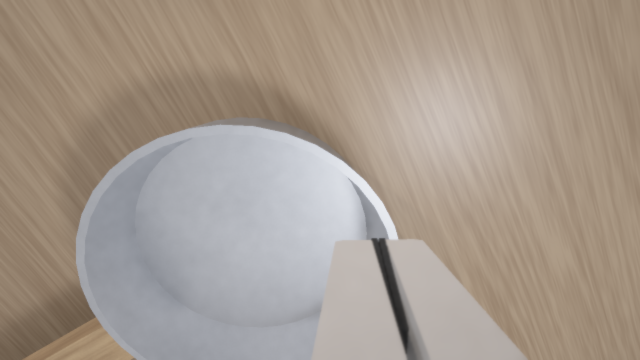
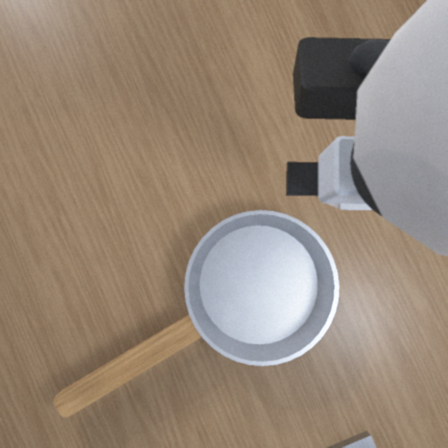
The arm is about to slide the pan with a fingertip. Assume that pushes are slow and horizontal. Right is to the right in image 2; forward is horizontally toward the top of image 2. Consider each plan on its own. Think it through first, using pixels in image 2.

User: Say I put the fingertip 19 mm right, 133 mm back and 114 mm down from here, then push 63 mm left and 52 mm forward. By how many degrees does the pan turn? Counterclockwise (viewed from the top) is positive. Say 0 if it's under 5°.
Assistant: Center of mass: (247, 292)
Path: (327, 354) to (260, 298)
Looking along the push, its line passes 2 mm right of the center of mass.
That leaves almost no lever to turn it.
Answer: 0

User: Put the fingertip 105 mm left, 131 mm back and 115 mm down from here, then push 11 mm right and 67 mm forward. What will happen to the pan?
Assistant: Center of mass: (247, 292)
Path: (195, 351) to (207, 279)
Looking along the push, its line passes 39 mm left of the center of mass.
Pushing on the left turns it clockwise.
Answer: It slides, and turns clockwise by about 35° (seen from above).

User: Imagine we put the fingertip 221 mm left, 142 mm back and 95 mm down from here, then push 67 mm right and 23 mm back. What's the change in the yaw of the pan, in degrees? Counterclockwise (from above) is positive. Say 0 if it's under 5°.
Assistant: Center of mass: (247, 292)
Path: (66, 369) to (140, 395)
Looking along the push, its line passes 117 mm right of the center of mass.
Pushing on the right turns it counterclockwise.
Answer: 19

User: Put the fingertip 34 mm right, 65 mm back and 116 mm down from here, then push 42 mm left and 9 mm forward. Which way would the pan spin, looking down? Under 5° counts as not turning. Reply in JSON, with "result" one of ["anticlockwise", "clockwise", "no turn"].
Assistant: Center of mass: (247, 292)
Path: (342, 281) to (297, 271)
Looking along the push, its line passes 28 mm right of the center of mass.
Pushing on the right turns it counterclockwise.
Answer: {"result": "anticlockwise"}

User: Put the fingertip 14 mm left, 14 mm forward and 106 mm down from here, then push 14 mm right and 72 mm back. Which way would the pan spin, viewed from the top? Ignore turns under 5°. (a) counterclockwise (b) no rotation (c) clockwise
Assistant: Center of mass: (247, 292)
Path: (292, 197) to (307, 274)
Looking along the push, its line passes 58 mm left of the center of mass.
Pushing on the left turns it clockwise.
Answer: c
